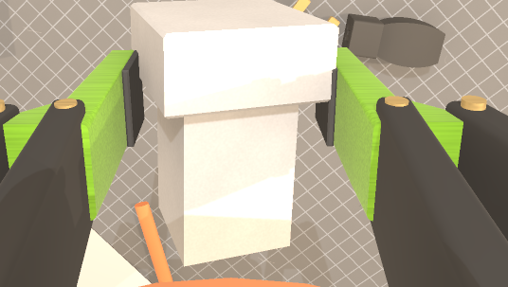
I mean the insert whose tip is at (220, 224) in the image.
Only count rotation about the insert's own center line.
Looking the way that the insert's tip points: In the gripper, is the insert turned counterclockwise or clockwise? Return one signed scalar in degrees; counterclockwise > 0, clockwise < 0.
20
